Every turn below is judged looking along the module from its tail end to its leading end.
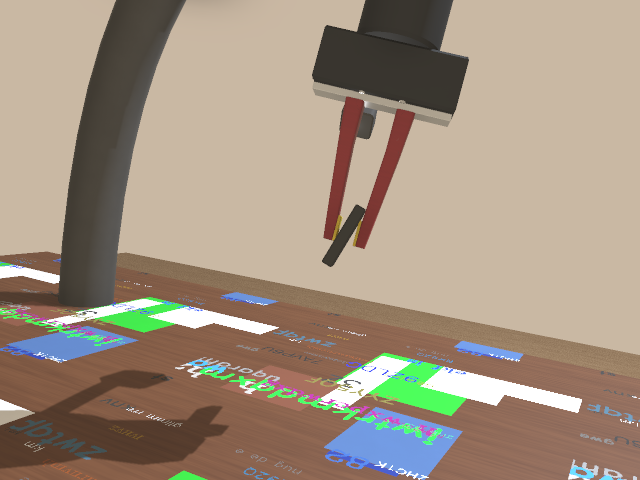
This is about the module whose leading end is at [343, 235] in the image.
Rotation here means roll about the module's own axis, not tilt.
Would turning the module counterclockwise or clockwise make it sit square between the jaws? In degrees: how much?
Clockwise, 16 deg

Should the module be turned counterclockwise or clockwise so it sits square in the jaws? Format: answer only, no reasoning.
Clockwise

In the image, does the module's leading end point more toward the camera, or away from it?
Toward
